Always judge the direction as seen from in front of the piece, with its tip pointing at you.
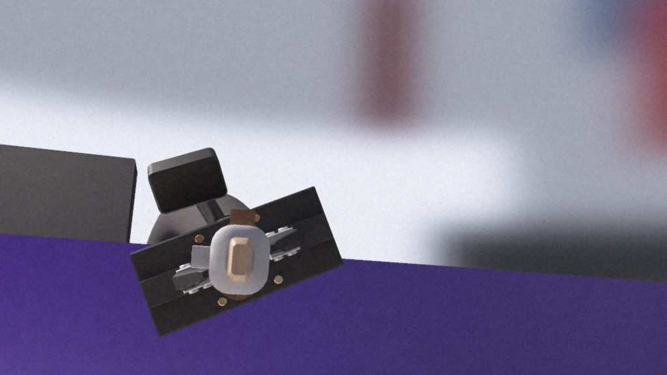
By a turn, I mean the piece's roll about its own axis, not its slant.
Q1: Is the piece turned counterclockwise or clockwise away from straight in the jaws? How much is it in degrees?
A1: Clockwise, 24.7 deg

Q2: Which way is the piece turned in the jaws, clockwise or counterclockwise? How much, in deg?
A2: Clockwise, 24.7 deg
